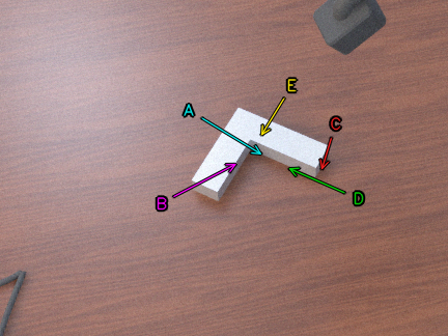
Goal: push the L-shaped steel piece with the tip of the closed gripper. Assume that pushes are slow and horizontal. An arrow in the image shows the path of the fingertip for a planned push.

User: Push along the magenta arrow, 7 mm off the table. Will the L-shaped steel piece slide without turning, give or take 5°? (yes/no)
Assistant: yes

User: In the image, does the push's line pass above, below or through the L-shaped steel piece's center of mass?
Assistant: Through it

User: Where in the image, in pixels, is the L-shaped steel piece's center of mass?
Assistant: (254, 151)

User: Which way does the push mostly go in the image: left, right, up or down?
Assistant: right
